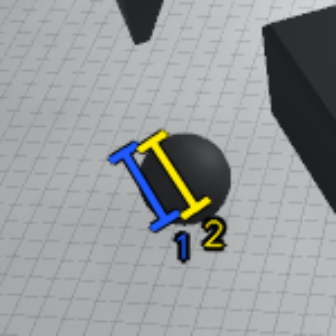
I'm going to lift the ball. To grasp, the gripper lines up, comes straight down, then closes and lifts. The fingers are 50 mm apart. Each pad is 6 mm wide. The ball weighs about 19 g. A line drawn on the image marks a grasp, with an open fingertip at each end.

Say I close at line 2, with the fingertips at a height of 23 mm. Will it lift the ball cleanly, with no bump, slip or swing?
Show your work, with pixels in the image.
Open fingertips: (152, 141) and (195, 208)
Way in: clear.
The fingers overlap it by 17 mm from their tips.
Width at the pads: 37 mm
Once gripped, the pads press on it about 10° from head-on.
Weight: about 19 g
Center of mass: (184, 179), 4 mm horizontally from the middle of where it's gripped
The pads can hold that.
Answer: Yes
